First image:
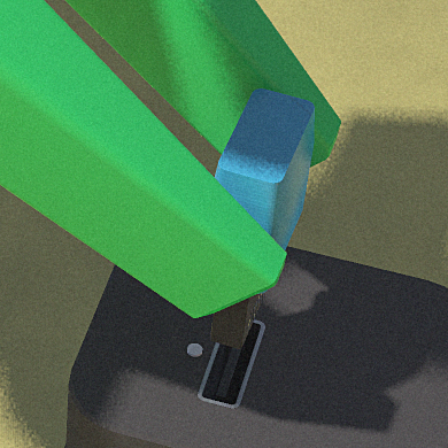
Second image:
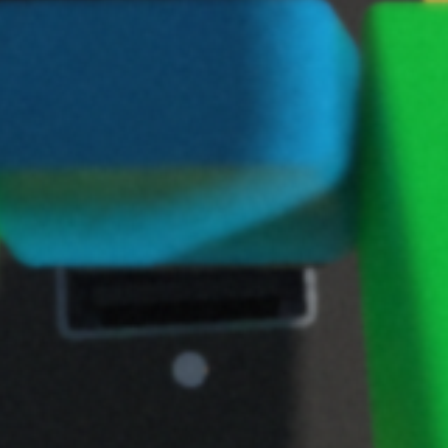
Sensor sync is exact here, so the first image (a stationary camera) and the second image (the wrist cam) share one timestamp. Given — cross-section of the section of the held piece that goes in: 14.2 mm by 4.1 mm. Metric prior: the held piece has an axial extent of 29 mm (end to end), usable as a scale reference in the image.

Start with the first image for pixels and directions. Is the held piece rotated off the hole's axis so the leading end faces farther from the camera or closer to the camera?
Closer
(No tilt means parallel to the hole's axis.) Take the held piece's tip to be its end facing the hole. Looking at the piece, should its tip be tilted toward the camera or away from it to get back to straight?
away
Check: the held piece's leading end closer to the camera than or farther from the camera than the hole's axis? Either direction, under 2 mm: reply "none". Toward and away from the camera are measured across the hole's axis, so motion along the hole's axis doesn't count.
none
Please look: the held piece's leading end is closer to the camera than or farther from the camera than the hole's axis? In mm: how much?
1.3 mm closer
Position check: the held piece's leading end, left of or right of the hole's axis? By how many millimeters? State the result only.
0.3 mm right
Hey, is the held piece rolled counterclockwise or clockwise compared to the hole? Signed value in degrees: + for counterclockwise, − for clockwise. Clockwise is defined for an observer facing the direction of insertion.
-3
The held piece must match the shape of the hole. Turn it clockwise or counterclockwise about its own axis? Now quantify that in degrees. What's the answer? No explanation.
3 degrees counterclockwise
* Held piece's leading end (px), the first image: (241,308)
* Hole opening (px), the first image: (232,360)
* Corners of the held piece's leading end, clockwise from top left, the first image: (242,266), (273,275), (240,351), (209,341)
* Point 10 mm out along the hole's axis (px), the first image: (239,309)
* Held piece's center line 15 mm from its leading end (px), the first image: (254,221)
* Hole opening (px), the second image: (185,288)
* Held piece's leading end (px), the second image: (199,234)
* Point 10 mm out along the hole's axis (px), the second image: (179,251)
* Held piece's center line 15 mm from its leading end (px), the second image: (178,164)
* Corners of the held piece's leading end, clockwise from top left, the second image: (72,200), (326,197), (327,269), (71,272)
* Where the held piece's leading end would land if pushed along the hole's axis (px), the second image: (205,279)
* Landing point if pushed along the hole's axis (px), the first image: (233,368)
